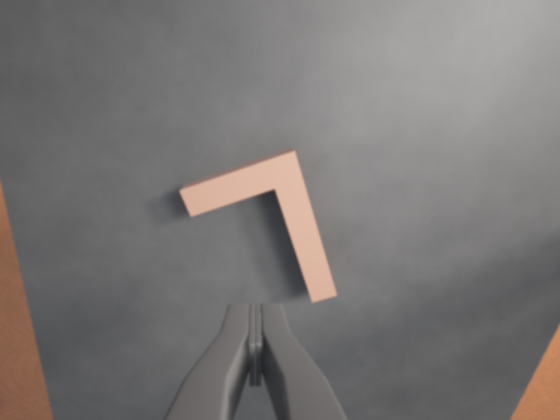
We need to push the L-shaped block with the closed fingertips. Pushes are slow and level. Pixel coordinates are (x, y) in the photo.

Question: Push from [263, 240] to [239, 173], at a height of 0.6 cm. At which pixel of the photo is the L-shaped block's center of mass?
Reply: [277, 214]

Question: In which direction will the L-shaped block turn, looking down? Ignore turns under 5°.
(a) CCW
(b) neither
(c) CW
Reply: c
